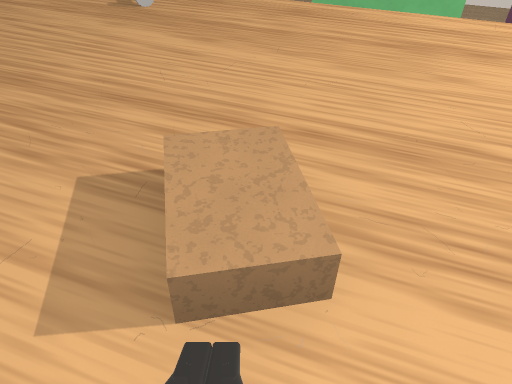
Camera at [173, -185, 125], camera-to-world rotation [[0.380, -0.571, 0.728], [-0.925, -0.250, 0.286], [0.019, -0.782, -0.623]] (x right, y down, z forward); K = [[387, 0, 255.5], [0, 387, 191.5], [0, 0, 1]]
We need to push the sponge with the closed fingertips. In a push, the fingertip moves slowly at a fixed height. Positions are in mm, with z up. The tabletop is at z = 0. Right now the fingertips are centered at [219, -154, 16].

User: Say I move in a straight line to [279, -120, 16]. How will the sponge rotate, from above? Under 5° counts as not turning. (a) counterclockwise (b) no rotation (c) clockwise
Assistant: c

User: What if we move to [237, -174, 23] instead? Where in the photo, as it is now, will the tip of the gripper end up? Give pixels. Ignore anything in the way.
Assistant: [300, 330]

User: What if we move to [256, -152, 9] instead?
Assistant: [254, 288]
